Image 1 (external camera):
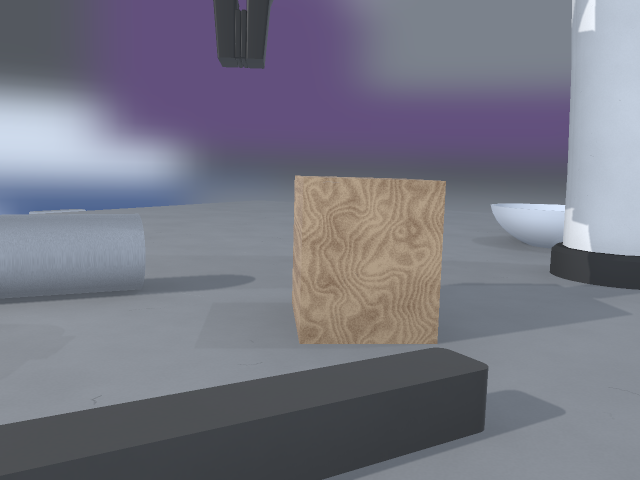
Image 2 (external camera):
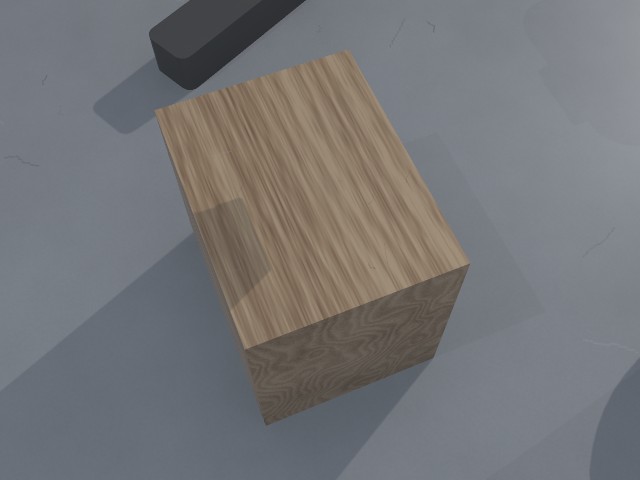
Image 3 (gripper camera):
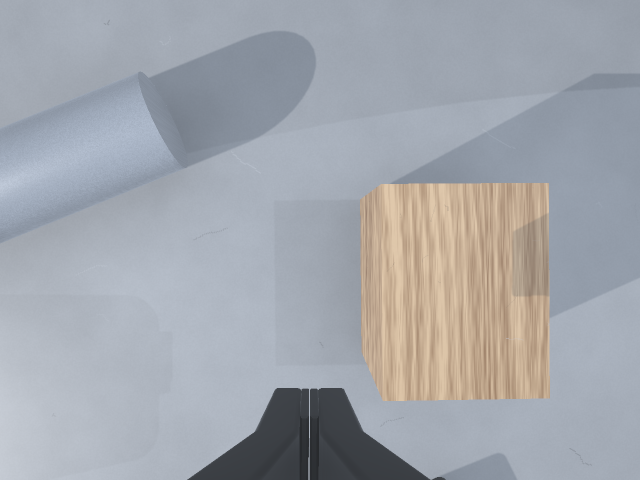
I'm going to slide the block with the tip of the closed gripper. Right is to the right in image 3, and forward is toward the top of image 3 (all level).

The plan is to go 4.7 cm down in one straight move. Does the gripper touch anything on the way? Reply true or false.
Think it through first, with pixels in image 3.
Path of the gripper's tip: (309, 430) to (309, 371)
Height above the table: 10.7 cm to 6.0 cm
Nothing is in the way.
Answer: false
